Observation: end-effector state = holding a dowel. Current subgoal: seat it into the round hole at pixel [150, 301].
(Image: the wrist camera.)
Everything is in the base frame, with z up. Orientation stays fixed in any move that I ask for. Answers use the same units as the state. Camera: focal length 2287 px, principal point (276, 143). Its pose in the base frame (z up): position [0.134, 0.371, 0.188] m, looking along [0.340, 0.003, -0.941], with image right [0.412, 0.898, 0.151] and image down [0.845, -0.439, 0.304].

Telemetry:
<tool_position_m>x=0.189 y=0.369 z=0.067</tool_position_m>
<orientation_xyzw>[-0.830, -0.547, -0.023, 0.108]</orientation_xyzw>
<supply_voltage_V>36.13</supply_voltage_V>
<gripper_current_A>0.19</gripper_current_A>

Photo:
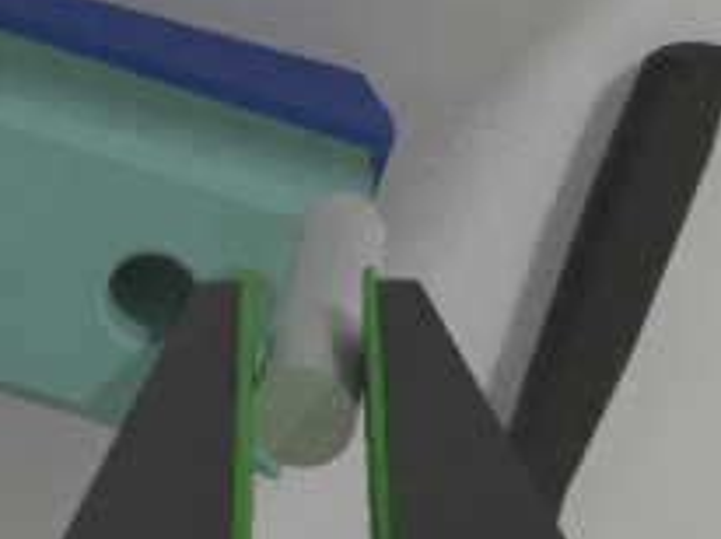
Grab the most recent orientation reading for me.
[-0.830, -0.547, -0.023, 0.108]
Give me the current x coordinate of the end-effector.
0.189
